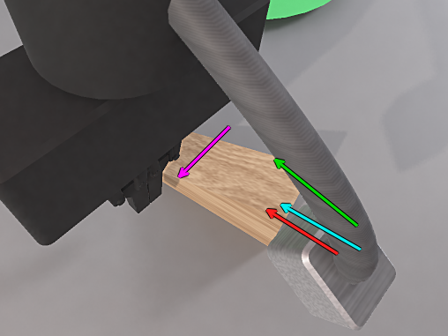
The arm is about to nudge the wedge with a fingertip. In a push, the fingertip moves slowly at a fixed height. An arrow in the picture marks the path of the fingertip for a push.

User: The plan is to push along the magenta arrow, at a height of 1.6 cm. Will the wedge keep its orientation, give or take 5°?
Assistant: No
